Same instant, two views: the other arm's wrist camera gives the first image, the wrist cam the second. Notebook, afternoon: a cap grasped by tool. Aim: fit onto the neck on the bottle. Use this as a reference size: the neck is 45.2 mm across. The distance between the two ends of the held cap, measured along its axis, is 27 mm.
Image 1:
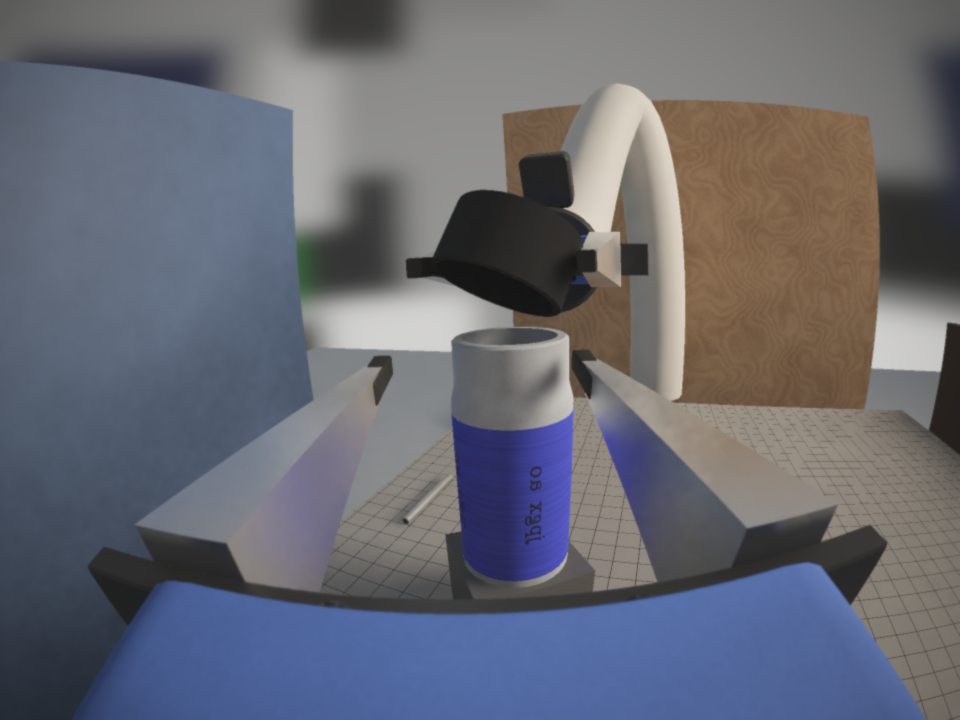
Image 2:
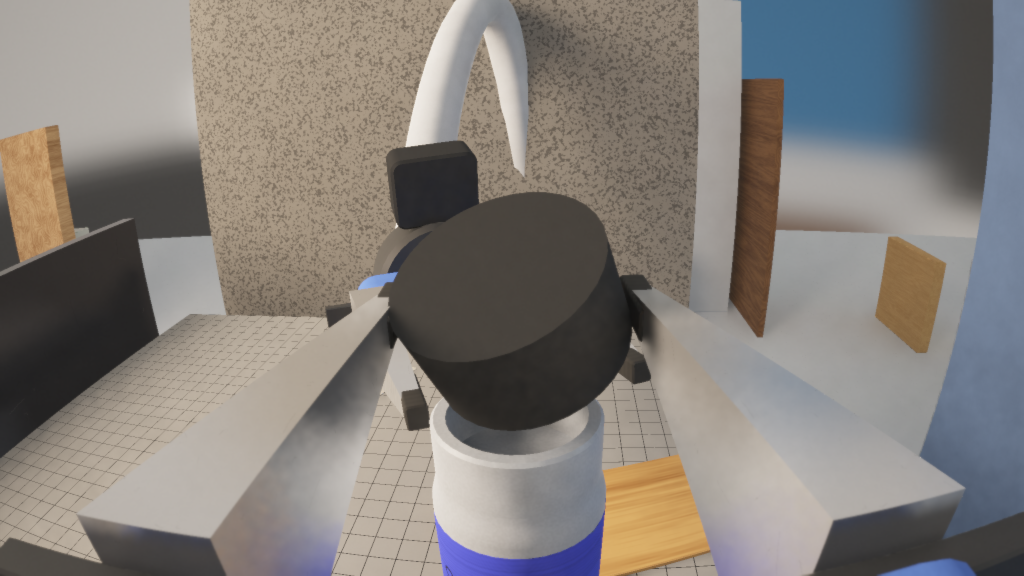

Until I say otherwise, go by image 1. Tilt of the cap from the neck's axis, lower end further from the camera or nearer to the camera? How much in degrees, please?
nearer, 19°
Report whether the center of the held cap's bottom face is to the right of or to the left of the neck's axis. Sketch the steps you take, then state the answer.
Lower end at [494, 289], neck at [509, 335]
Gap along the axis ≈ 18.3 mm
Pushed straight on, it lands at [496, 337]
Its miss has a component of 12.8 px to the left
Scale that way ≈ 2.63 px/mm
Offset = 12.8 / 2.63 = 4.9 mm
=> left
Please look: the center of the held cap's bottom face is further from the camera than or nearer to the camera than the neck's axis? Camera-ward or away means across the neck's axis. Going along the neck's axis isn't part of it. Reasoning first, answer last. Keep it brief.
Image 1: lower end at [494, 289], neck at [509, 335]
Image 2: lower end at [530, 341], neck at [516, 412]
Let g be the gap along the axis, d the offset away from image 1's camera, and s the offset to the right in image 1
s ≈ -4.9 mm
In image 1 it looks 17.5 mm out along the axis: 0.98 g + 0.17 d = 17.5
In image 2 it looks 17.6 mm out along the axis: 0.85 g - 0.52 d - 0.13 s = 17.6
Solving: g = 18.3 mm, d = -2.7 mm
=> nearer
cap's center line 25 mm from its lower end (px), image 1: [517, 231]
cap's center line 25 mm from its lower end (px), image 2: [495, 272]
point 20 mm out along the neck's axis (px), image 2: [514, 342]
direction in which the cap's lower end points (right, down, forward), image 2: [0.34, 0.67, 0.66]
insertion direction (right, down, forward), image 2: [0.03, 0.94, 0.34]
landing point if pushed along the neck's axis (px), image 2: [531, 404]
